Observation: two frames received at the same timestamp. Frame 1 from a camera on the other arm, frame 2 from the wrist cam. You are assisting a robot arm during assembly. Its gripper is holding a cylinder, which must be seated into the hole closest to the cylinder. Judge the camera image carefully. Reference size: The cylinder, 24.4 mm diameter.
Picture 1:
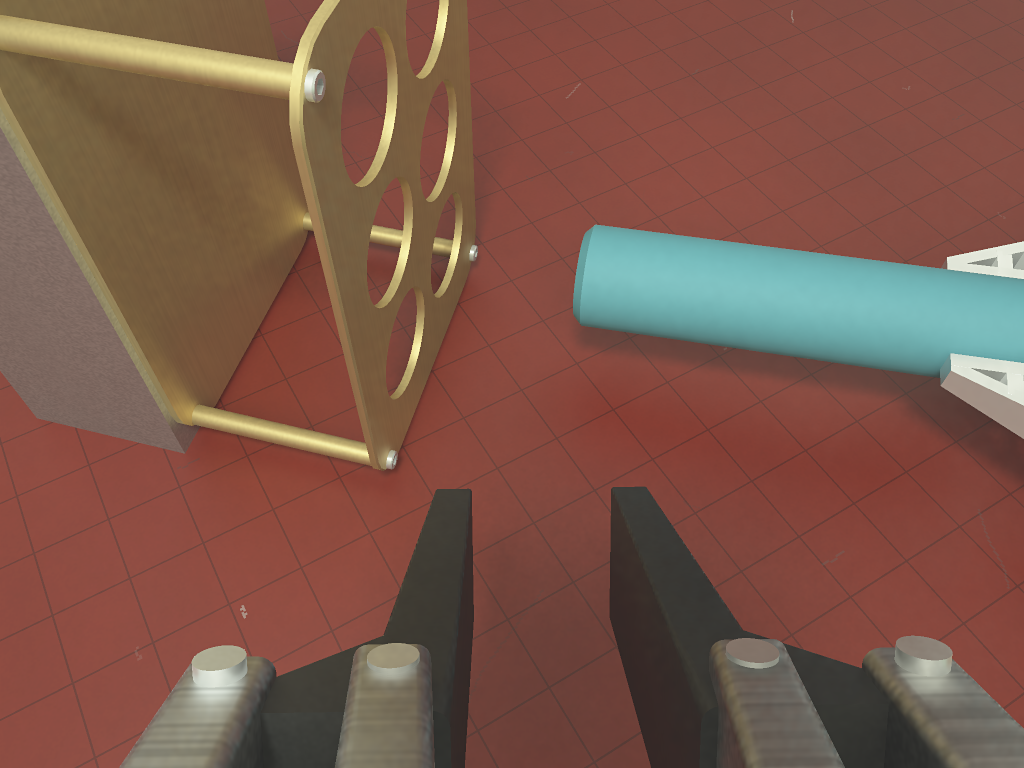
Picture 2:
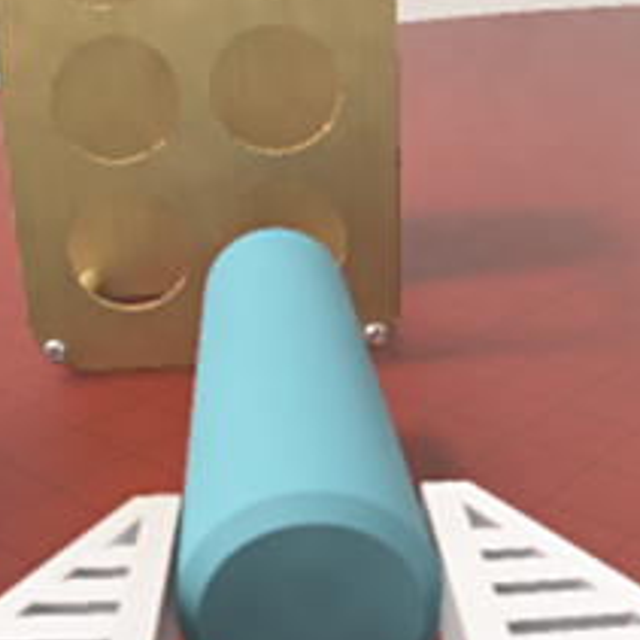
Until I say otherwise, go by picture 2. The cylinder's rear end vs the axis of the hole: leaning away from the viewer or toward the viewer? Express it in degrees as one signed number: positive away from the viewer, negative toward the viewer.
-2.6

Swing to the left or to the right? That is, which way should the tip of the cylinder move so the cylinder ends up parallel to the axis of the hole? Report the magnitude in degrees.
1.8° right

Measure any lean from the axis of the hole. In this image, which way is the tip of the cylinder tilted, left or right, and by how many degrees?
Left, 1.8 degrees
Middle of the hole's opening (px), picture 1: (447, 245)
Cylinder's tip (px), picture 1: (580, 274)
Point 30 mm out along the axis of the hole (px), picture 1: (565, 268)
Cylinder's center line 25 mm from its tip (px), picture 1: (684, 288)
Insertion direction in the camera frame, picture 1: [-0.97, -0.21, 0.14]
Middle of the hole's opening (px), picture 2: (282, 241)
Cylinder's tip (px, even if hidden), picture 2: (275, 293)
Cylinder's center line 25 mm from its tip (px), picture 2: (280, 340)
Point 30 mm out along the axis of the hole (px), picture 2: (283, 288)
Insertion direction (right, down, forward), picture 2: [-0.03, -0.48, 0.88]
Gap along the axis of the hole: 34 mm
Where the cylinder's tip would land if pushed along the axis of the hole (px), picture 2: (275, 239)
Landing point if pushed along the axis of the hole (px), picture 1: (445, 248)
